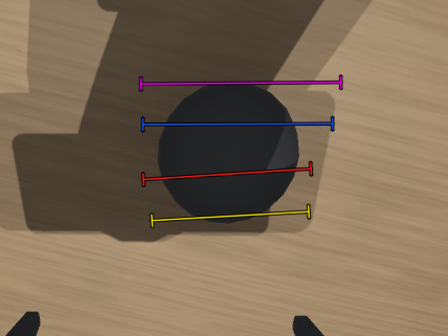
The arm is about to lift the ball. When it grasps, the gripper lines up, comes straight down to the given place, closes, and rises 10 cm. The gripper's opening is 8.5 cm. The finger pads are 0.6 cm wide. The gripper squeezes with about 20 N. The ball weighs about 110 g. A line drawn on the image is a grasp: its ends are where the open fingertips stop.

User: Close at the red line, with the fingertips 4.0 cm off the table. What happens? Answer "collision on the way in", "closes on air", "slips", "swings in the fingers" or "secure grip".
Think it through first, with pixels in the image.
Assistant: Open fingertips: (143, 179) and (310, 168)
Way in: clear.
The fingers overlap it by 2.9 cm from their tips.
Width at the pads: 6.6 cm
Once gripped, the pads press on it about 15° from head-on.
Weight: about 110 g
Center of mass: (226, 155), 0.9 cm horizontally from the middle of where it's gripped
The pads can hold that.
Answer: secure grip
